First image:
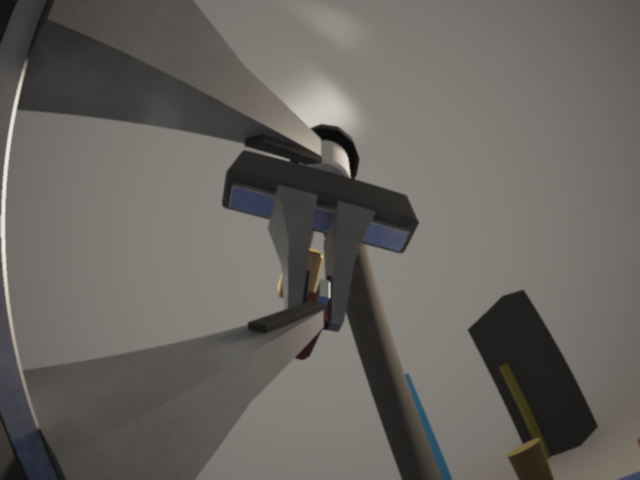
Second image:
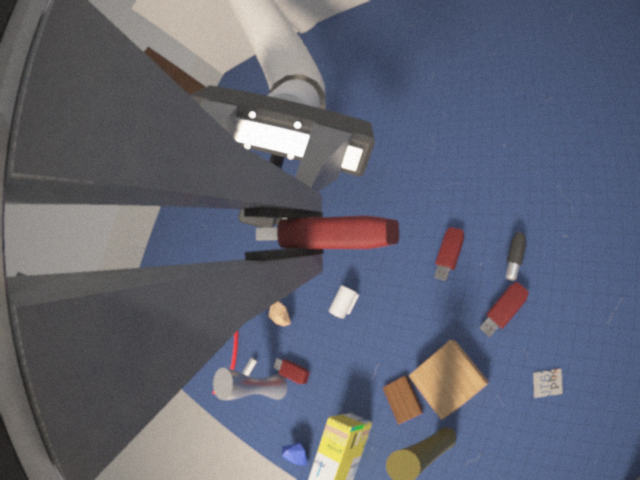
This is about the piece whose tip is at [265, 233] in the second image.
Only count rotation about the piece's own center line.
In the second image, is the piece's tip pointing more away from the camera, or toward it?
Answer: Away
